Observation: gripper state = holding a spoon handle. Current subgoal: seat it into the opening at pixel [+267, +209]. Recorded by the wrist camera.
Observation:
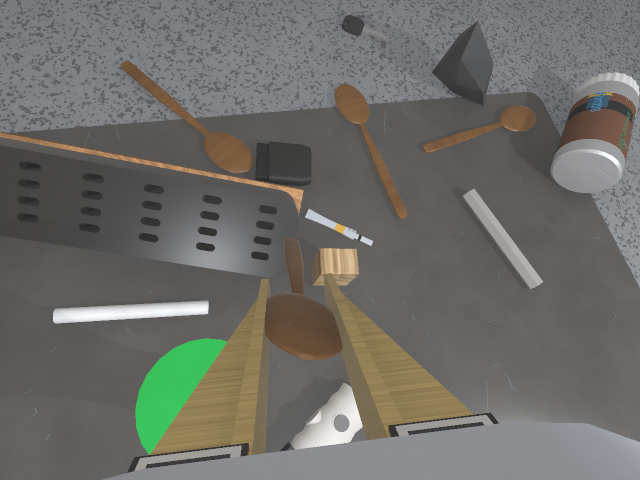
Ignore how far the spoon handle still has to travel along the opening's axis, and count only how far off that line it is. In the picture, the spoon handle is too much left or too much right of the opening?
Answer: Too much right
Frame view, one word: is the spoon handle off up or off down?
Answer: down
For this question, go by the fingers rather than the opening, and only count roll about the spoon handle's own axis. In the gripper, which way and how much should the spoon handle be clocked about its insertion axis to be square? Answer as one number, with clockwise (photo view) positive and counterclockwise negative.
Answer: -18.8°
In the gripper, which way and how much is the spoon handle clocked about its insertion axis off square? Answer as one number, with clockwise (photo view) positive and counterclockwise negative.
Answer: 18.8°
